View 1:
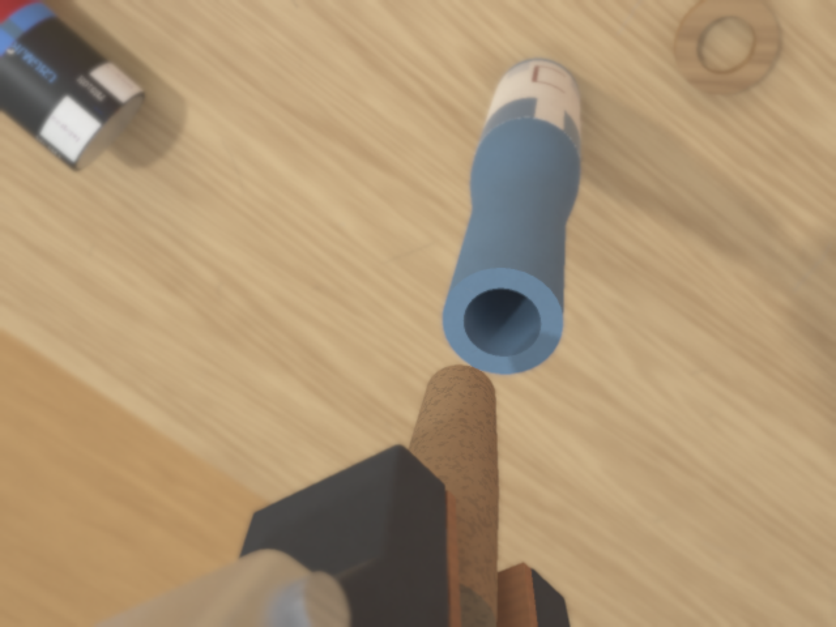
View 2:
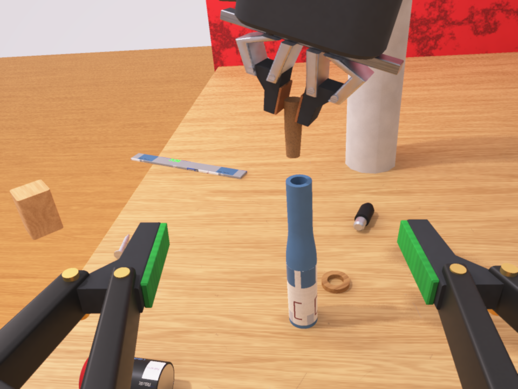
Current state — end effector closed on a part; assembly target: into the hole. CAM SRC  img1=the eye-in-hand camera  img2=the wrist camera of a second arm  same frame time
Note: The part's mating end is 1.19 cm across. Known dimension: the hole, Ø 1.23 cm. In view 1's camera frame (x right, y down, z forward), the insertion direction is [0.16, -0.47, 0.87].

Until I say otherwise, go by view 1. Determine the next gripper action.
Tilt the part's rear end 3° left, pivoting on its tip. Shift the part 4.0 mm right. Then push it straight in.
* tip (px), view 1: (460, 394)
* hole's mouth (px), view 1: (502, 323)
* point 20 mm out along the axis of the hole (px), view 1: (491, 391)
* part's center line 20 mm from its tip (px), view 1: (448, 488)
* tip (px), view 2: (293, 155)
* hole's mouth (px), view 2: (298, 180)
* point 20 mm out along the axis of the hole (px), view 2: (298, 155)
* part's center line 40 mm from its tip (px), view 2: (293, 99)
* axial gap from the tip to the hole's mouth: 21.5 mm
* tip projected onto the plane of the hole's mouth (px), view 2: (294, 182)
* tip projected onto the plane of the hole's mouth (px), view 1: (476, 320)

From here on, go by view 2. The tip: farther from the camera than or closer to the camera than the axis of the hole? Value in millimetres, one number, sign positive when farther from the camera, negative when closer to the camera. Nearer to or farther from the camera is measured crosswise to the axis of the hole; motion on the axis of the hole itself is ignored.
-2.2

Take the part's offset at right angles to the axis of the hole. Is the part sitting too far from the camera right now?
No
